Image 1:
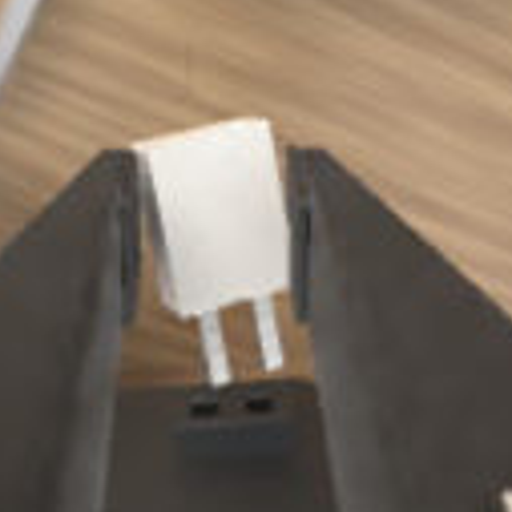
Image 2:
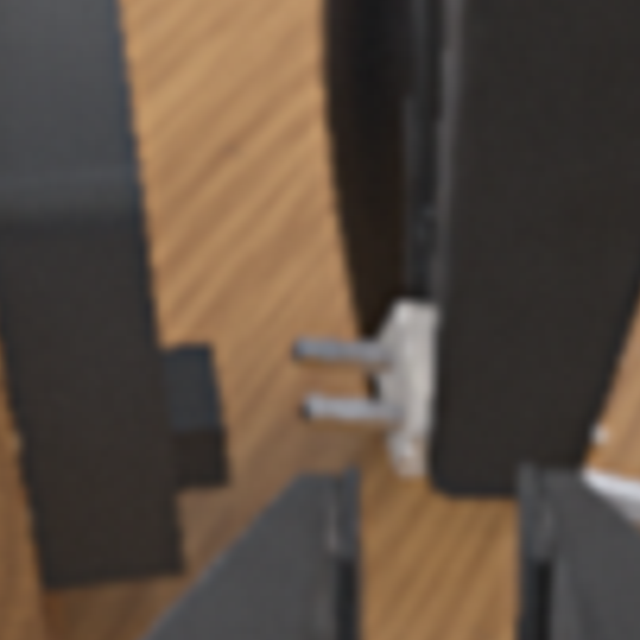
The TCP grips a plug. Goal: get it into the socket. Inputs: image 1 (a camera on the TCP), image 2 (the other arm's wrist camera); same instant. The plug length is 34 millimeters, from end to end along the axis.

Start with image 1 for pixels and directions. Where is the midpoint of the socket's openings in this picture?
[232, 405]
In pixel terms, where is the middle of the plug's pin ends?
[245, 373]
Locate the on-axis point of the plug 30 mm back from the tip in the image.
[204, 164]
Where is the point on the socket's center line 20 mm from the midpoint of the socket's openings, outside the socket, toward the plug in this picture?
[221, 287]
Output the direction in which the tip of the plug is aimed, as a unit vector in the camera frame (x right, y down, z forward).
[0.19, 0.97, 0.18]
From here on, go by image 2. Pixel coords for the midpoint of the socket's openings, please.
[222, 412]
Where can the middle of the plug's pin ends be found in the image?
[300, 381]
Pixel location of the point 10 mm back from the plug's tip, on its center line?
[384, 387]
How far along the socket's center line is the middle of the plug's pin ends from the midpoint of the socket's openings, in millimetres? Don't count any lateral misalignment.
9 mm
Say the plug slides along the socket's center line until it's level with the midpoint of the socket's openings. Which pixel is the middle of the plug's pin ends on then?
[221, 389]
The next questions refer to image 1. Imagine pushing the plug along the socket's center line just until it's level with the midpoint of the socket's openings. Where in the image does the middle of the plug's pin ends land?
[250, 424]
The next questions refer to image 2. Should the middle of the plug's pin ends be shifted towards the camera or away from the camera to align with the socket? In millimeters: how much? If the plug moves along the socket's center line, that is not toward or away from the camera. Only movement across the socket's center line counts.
away, 5 mm
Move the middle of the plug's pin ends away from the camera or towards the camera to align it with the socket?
away
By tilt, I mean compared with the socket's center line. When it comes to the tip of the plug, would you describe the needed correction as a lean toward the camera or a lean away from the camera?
Away
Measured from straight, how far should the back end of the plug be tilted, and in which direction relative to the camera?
15.3°, toward the camera
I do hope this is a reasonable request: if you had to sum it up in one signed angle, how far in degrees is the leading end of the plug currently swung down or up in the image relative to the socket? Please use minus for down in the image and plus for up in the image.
+9.4°
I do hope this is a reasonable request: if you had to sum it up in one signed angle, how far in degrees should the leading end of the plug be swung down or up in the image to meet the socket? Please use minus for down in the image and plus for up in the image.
-9.4°
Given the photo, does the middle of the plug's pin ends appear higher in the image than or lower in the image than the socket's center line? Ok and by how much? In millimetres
higher, 3 mm
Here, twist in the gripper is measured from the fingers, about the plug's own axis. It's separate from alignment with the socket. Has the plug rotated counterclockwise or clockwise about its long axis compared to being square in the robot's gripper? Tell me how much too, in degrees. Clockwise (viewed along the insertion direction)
counterclockwise, 17.9°
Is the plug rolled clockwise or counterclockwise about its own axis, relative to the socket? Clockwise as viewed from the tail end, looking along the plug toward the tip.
counterclockwise
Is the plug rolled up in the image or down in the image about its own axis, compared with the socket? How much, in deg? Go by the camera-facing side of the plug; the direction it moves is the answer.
down, 20.7°
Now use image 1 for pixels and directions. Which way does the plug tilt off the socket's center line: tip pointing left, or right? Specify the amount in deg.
right, 6.1°
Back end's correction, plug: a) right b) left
a
